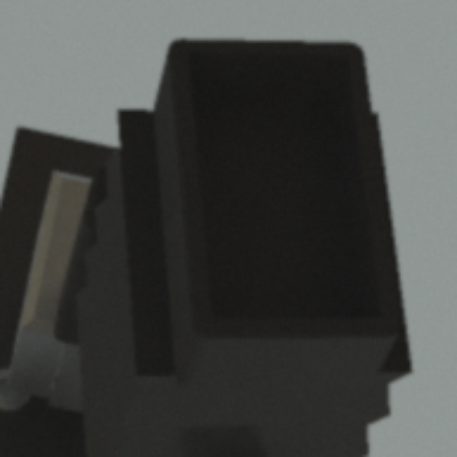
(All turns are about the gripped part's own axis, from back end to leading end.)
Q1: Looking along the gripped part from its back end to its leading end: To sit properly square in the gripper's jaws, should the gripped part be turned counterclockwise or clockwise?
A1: counterclockwise
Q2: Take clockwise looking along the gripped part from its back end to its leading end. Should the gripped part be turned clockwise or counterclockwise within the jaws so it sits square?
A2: counterclockwise
